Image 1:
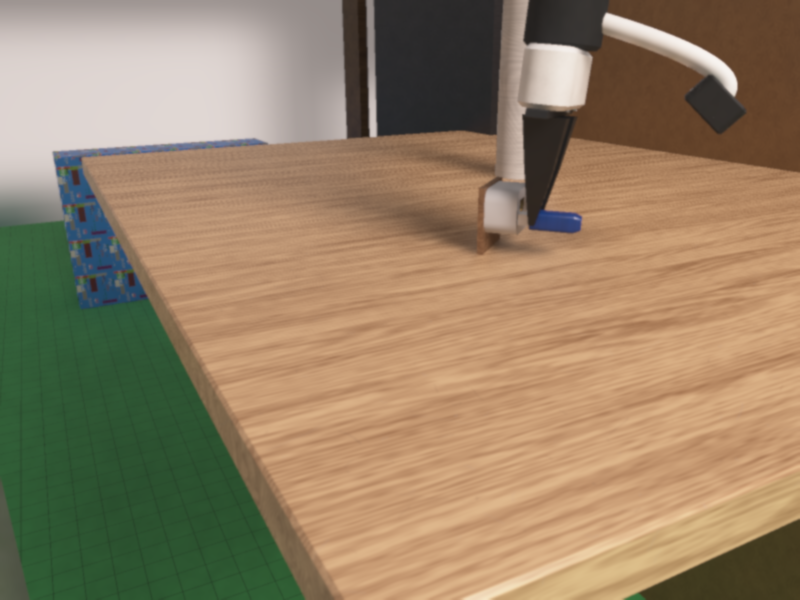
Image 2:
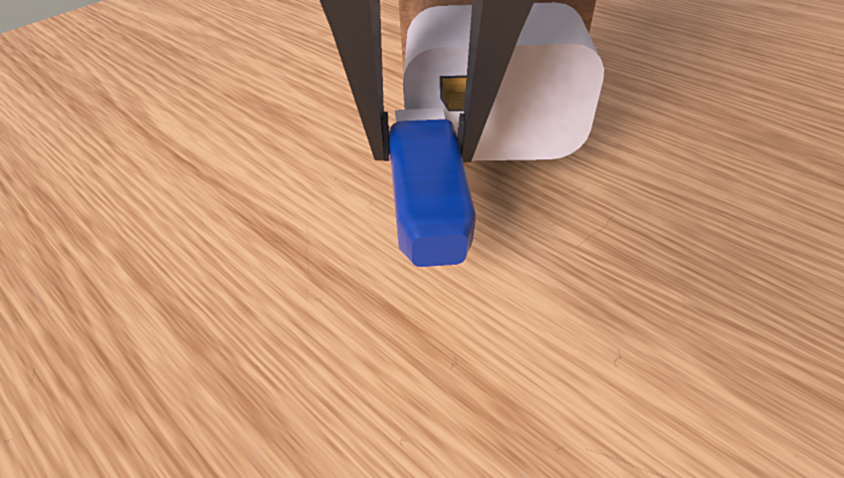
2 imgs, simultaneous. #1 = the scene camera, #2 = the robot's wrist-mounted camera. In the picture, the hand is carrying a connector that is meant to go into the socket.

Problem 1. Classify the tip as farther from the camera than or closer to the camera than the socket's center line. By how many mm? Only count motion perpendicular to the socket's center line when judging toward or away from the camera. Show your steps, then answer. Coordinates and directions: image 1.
Image 1: tip at (518,218), socket at (521,204)
Image 2: tip at (418,122), socket at (467,93)
Let g be the gap along the axis, d the offset away from image 1's camera, and s the offset downward in image 1
s ≈ 11.3 mm
In image 1 it looks -1.6 mm out along the axis: 0.98 g + 0.21 d = -1.6
In image 2 it looks -15.1 mm across the axis (right is positive): 0.95 d - 0.32 s = -15.1
Solving: g = 1.0 mm, d = -12.1 mm
So: closer, 12.1 mm
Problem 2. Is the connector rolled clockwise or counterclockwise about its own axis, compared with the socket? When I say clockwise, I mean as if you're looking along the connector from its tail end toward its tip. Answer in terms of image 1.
clockwise
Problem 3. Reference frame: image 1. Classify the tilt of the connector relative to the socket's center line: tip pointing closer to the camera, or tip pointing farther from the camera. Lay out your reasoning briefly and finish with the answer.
If it were straight, the connector would be seen about 78° from end-on
It's seen about 85° from end-on
Its tail end leans 85 - 78 = 7° farther from the camera, so its tip points closer to the camera
So: closer
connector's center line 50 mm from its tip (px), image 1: (581,223)
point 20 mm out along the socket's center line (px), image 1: (545,206)
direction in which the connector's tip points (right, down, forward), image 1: [-0.96, -0.11, 0.24]
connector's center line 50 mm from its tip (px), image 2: (439,250)
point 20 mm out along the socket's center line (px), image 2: (471,134)
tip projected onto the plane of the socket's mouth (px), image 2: (418,120)
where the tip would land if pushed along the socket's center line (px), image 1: (517,218)
